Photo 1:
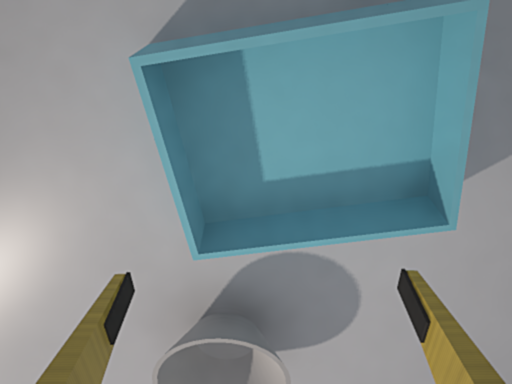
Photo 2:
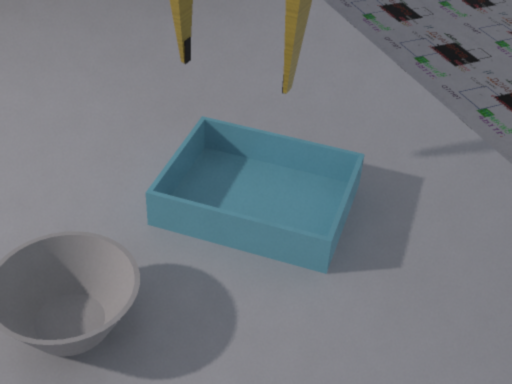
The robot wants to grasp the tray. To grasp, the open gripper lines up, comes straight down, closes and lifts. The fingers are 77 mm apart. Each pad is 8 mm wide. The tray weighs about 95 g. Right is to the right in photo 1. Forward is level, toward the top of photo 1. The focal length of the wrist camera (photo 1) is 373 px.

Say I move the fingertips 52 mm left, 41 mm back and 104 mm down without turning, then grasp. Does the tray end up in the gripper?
Yes.
